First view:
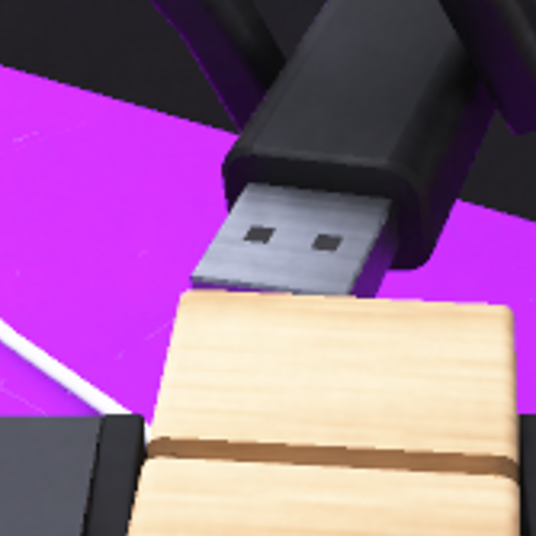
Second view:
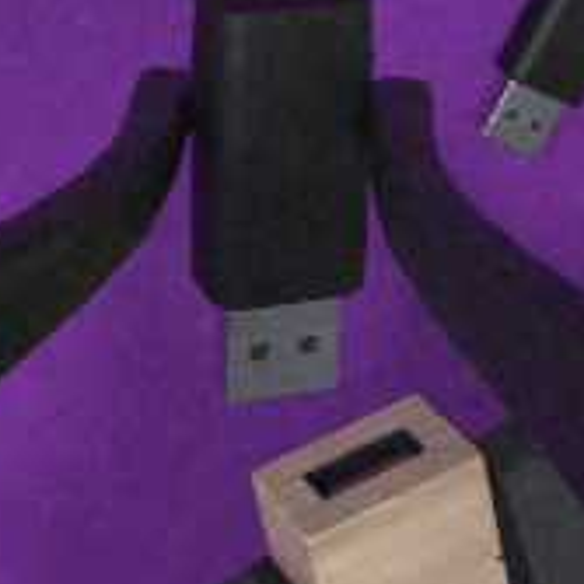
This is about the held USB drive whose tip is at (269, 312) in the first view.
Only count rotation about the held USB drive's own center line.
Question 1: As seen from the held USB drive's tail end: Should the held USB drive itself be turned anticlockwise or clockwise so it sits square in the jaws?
clockwise

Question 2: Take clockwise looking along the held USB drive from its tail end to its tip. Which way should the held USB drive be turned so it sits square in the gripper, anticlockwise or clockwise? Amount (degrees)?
24 degrees clockwise

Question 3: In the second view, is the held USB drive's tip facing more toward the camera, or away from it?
away

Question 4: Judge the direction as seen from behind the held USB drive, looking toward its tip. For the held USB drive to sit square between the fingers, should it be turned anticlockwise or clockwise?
clockwise
